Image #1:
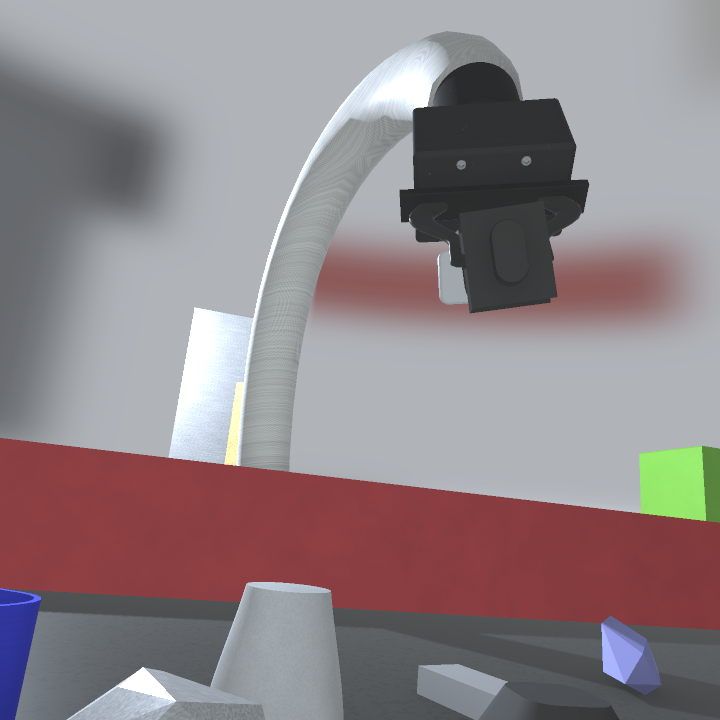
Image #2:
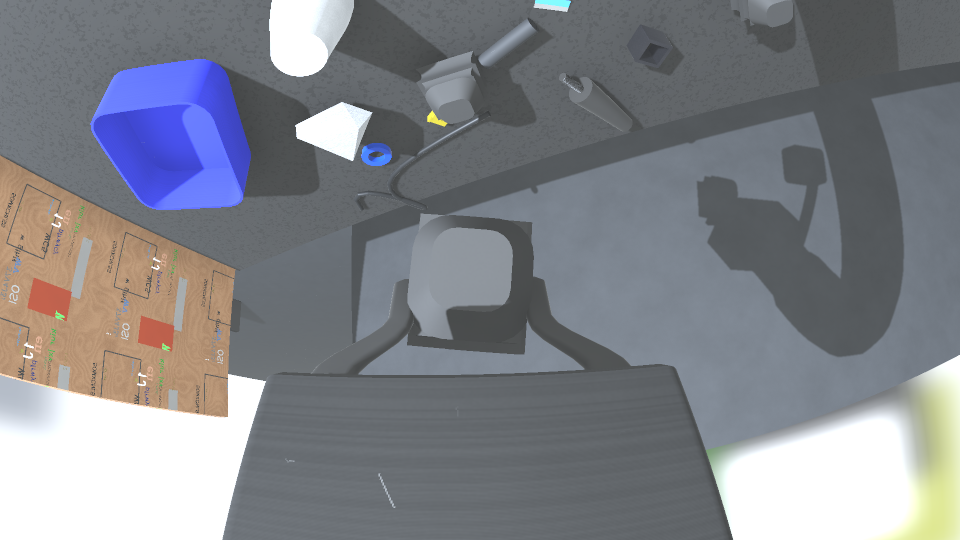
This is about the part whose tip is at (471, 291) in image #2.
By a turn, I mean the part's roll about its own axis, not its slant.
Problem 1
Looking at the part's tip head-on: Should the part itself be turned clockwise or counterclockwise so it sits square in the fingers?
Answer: clockwise
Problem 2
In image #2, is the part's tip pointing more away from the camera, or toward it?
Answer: away
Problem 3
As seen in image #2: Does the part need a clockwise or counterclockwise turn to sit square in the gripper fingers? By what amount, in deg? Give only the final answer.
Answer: counterclockwise, 6 deg
